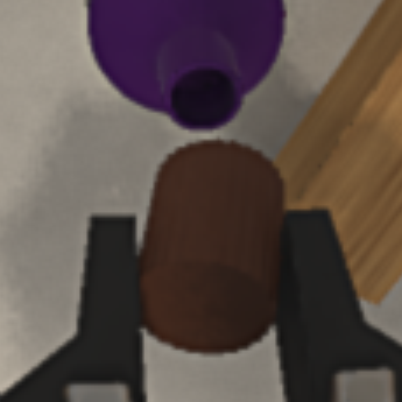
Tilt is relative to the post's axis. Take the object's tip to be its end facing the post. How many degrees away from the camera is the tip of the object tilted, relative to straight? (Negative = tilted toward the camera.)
-8°

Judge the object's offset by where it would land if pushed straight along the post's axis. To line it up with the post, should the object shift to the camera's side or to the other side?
the camera's side

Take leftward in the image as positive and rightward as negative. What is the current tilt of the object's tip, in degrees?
-14°

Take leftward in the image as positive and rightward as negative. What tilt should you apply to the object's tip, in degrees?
14°

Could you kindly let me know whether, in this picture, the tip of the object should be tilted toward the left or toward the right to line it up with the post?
The tip should be tilted toward the left.
